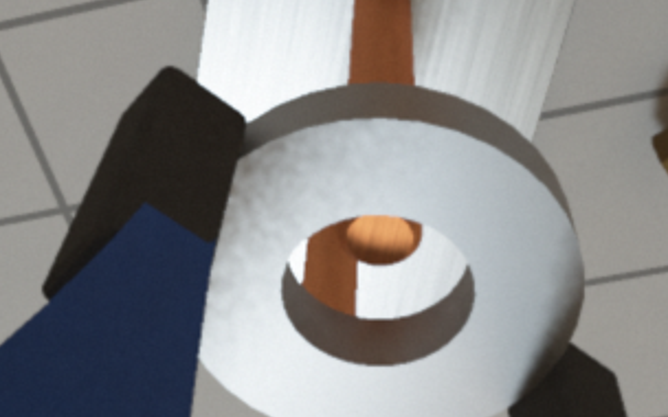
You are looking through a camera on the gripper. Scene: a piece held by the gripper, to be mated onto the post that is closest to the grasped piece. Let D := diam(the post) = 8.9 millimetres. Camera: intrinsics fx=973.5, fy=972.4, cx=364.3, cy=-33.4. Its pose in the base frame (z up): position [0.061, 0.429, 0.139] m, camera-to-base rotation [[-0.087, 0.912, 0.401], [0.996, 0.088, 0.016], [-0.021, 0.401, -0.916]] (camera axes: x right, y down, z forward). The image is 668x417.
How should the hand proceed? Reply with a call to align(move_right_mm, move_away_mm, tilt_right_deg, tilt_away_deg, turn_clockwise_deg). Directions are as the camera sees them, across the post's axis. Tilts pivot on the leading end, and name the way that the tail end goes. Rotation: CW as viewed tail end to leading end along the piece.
align(0.1, 0.9, 0, 0, 0)
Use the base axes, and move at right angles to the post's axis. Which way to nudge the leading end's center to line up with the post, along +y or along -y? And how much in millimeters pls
0 mm
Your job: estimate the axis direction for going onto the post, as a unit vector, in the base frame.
[0.00, 0.00, -1.00]
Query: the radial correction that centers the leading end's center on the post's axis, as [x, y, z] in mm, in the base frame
[0.9, 0.2, 0.0]
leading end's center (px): [378, 248]
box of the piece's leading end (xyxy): [185, 81, 571, 390]
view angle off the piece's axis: 39.8°
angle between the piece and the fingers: 0.1°
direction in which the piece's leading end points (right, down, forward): [0.02, -0.40, 0.92]
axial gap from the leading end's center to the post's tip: 2 mm
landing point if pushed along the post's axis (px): [378, 232]
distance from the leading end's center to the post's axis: 1 mm
